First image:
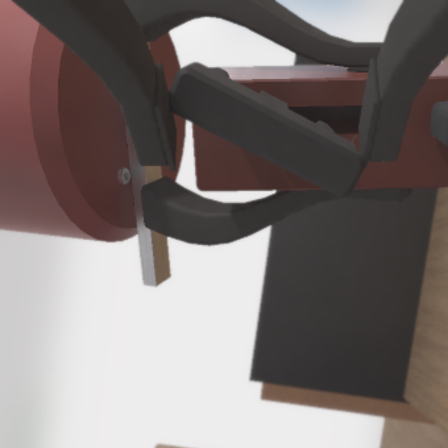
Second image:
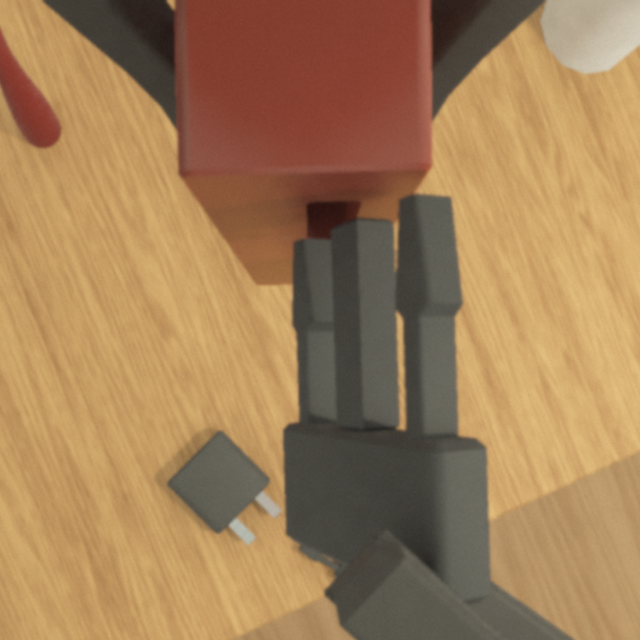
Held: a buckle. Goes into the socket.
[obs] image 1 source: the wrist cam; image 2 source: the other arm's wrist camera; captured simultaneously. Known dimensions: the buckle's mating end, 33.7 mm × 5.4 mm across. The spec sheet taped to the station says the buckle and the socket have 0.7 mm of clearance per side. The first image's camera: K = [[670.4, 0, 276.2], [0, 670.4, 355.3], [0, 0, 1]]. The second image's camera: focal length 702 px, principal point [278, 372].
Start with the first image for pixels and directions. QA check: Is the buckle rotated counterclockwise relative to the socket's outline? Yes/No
No
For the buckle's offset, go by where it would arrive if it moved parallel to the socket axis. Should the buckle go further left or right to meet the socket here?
right
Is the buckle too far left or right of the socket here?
left
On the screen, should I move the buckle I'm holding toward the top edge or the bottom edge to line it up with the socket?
bottom
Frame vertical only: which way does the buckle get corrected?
Toward the bottom
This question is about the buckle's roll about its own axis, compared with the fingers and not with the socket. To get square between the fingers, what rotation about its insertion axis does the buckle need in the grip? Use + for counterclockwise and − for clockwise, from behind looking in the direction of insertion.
27°
